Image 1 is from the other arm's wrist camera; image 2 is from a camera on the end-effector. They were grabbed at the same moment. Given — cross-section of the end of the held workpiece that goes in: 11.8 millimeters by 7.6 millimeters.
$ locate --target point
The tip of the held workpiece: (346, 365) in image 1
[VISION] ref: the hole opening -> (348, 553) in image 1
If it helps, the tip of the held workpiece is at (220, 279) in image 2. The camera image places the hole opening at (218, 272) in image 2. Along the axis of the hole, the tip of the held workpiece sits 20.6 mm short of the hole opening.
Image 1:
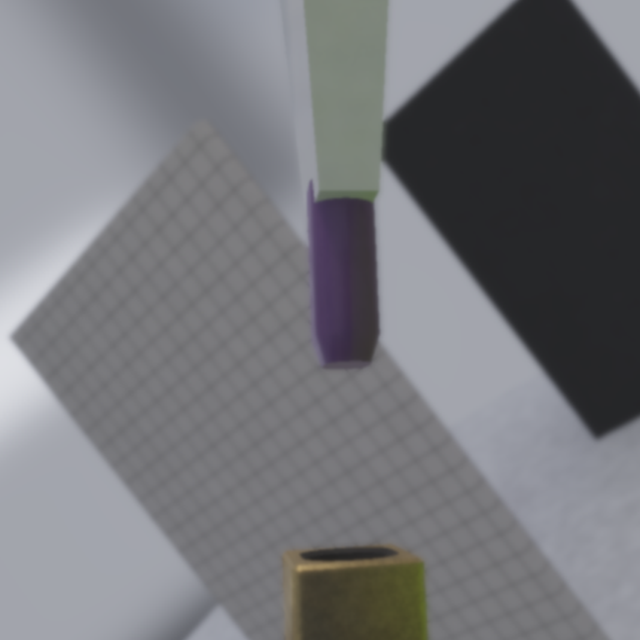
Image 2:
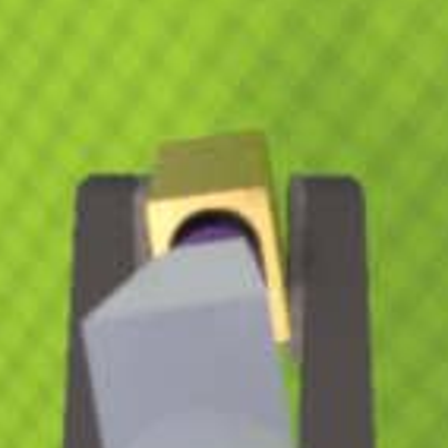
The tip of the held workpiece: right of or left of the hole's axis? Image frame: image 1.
Right

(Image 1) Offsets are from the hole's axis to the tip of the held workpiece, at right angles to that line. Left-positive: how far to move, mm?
1 mm

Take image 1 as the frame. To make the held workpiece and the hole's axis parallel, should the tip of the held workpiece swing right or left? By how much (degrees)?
0 degrees

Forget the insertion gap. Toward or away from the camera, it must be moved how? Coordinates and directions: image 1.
Toward the camera
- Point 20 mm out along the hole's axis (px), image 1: (340, 366)
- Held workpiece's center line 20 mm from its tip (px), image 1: (340, 198)
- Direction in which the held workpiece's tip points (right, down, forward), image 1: [0.04, 0.99, -0.14]
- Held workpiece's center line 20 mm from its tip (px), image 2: (218, 349)
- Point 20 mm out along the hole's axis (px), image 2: (214, 332)
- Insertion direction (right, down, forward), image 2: [-0.01, -0.12, 0.99]
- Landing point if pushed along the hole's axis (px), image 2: (223, 223)
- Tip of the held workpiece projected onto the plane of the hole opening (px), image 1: (354, 548)

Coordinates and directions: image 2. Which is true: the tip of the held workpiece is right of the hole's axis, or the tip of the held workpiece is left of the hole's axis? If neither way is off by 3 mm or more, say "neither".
neither
